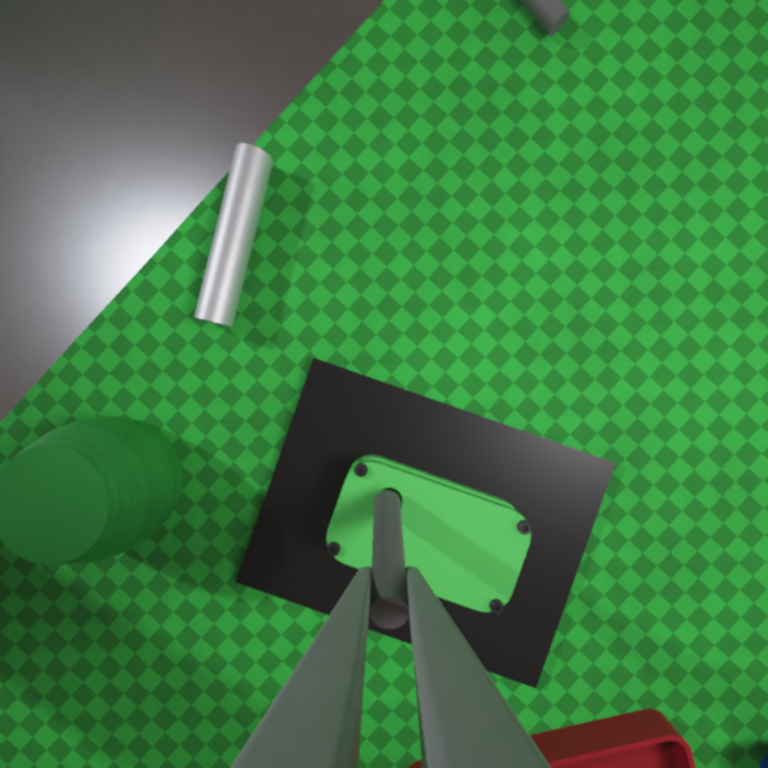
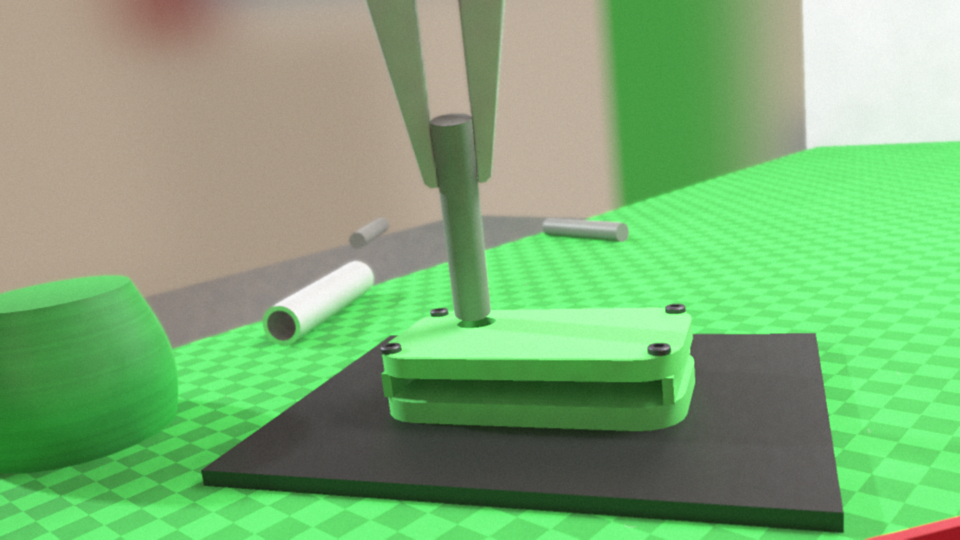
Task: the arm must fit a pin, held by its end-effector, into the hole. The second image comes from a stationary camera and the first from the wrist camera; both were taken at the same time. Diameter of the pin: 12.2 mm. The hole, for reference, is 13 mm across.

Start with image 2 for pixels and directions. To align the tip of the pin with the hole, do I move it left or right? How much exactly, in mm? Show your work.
Tip at [472, 311], hole at [476, 322]
Gap along the axis ≈ 3.7 mm
Pushed straight in, it lands at [473, 322]
Its miss has a component of 2.7 px left
Scale that way ≈ 3.02 px/mm
Offset = 2.7 / 3.02 = 0.9 mm
So: right, 0.9 mm

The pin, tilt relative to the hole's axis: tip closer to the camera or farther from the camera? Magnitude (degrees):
farther, 15°
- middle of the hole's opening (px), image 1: [389, 501]
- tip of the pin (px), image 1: [387, 502]
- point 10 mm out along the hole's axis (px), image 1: [389, 507]
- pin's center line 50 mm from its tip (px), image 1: [388, 578]
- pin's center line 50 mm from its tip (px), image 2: [456, 168]
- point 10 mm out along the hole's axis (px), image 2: [473, 293]
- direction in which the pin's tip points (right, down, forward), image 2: [0.09, 0.89, 0.45]
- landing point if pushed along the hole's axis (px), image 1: [387, 500]

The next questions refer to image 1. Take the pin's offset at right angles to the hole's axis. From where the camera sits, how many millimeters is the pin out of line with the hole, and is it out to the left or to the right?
0.9 mm, to the left
